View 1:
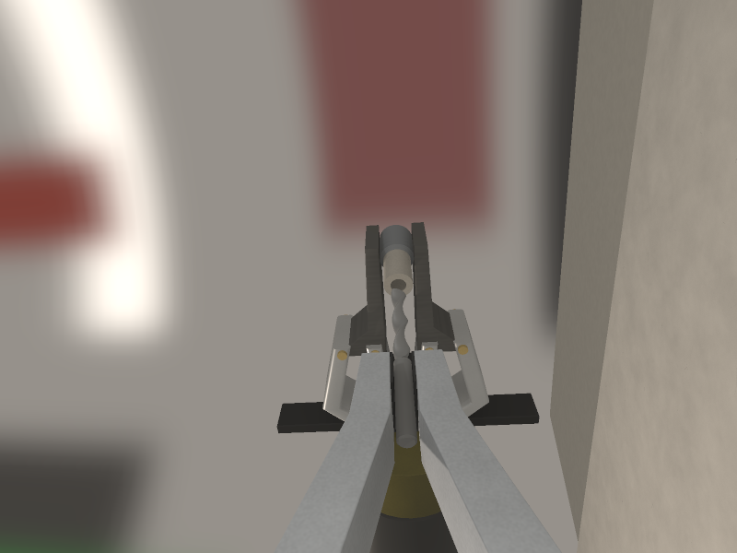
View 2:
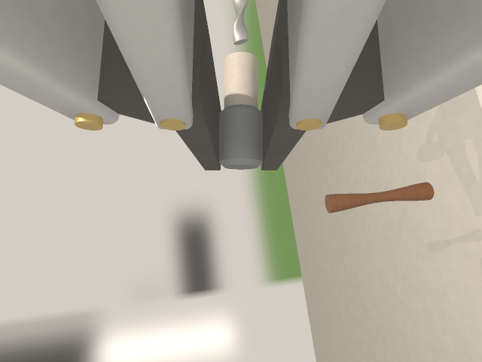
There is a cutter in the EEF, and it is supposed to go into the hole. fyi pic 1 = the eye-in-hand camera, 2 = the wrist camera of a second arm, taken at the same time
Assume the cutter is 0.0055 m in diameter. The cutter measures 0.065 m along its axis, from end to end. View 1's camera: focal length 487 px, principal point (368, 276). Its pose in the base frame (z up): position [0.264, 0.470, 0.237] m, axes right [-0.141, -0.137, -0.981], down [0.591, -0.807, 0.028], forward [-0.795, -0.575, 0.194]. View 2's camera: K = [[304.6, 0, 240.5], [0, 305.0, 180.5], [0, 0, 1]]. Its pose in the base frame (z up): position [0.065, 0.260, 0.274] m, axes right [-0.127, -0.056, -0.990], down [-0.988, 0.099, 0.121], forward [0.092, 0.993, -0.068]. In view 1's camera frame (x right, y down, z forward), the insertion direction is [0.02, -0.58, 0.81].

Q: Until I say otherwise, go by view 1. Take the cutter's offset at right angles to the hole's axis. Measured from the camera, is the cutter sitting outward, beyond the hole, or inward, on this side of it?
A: Inward
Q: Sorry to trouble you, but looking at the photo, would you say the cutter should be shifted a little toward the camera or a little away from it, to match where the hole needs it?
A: away
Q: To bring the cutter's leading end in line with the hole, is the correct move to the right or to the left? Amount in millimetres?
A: 0 mm
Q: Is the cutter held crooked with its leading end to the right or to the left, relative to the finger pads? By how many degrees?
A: 0 degrees
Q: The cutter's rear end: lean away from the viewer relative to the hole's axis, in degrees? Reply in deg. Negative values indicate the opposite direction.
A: 0
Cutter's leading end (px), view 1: (398, 292)
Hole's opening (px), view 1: (398, 285)
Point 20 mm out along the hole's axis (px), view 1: (400, 319)
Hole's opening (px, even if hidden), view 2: (241, 60)
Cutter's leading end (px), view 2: (240, 42)
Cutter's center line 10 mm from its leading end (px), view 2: (240, 15)
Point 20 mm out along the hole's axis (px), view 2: (241, 5)
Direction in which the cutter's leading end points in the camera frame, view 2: [0.00, 1.00, -0.10]
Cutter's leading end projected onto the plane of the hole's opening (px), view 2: (240, 65)
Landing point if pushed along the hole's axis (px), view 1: (397, 278)
